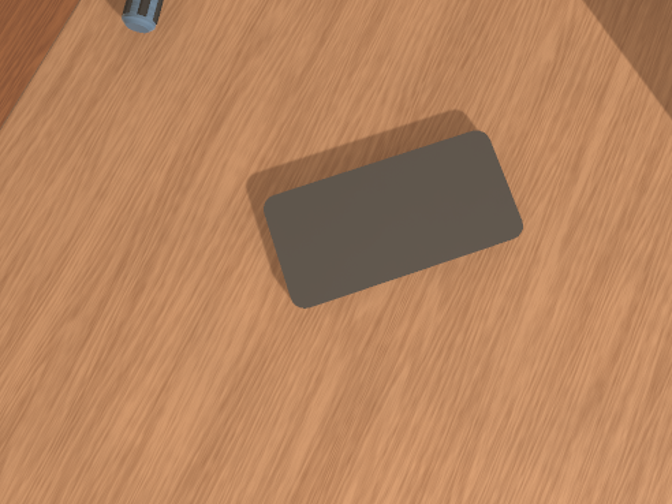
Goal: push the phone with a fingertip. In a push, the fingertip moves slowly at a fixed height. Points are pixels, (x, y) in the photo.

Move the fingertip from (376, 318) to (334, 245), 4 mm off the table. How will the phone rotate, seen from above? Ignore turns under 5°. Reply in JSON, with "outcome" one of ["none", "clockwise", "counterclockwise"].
{"outcome": "clockwise"}

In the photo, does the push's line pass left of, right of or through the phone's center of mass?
Left of it

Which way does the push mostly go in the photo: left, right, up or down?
up
